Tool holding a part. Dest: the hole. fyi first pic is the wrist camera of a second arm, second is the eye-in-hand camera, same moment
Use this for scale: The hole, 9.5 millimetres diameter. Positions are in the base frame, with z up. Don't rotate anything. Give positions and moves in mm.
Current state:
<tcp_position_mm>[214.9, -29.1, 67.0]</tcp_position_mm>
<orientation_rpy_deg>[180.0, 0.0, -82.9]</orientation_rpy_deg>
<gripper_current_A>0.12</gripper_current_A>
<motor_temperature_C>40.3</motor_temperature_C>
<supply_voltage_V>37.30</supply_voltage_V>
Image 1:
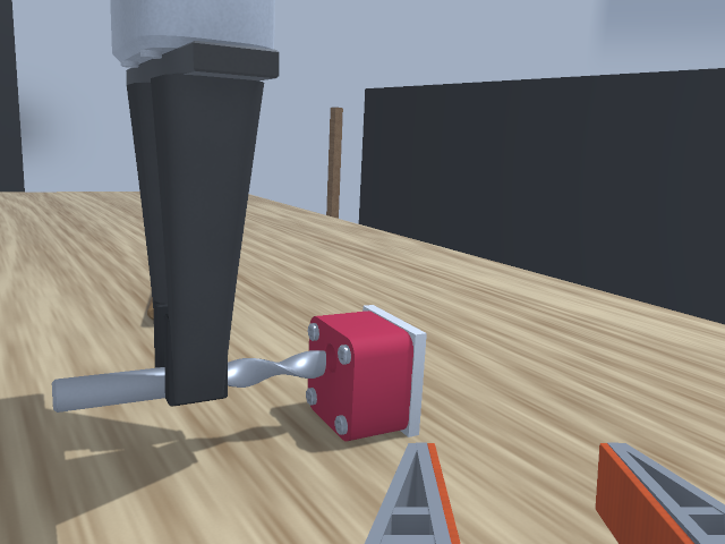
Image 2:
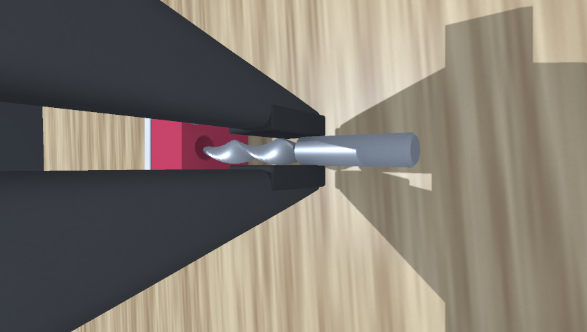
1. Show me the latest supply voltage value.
37.30 V
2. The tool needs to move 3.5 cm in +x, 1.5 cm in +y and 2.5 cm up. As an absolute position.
[249.9, -14.1, 92.0]
